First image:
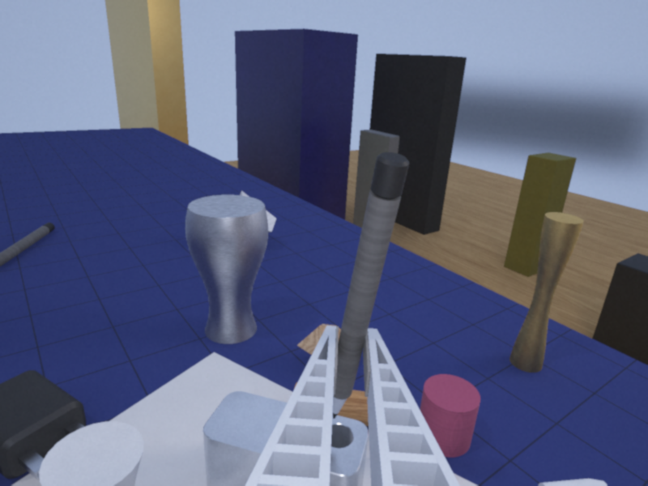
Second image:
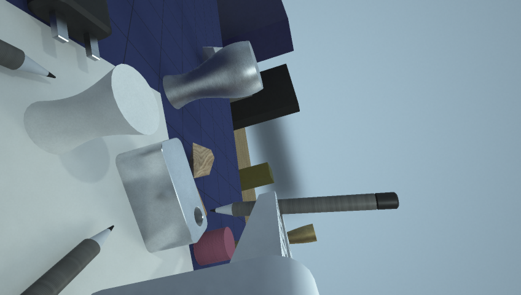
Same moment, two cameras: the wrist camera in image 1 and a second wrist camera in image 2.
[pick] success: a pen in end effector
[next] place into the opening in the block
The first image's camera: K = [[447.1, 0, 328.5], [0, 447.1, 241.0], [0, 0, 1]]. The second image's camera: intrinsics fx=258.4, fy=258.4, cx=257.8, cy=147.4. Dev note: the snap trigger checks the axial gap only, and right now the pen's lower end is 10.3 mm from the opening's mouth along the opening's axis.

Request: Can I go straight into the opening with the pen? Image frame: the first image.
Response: Not yet. Tilt the pen's rear end 5.7° left and 9.0° away from the camera, pivoting on its leading end. Shift the pen 2 mm right. Then guide it straight in.
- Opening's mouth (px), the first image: (338, 435)
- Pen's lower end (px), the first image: (334, 417)
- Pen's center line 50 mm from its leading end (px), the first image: (352, 337)
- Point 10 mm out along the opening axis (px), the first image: (339, 418)
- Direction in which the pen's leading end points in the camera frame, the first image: [-0.14, 0.84, 0.52]
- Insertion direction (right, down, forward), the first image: [-0.05, 0.93, 0.38]
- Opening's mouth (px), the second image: (198, 216)
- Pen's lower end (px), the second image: (210, 210)
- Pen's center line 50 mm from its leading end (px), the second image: (276, 206)
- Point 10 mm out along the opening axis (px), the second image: (211, 213)
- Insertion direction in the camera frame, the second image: [-0.95, 0.26, 0.15]
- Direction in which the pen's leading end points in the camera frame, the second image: [-0.96, 0.11, 0.26]
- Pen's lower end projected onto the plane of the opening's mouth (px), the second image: (197, 213)
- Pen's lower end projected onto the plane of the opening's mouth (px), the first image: (332, 435)
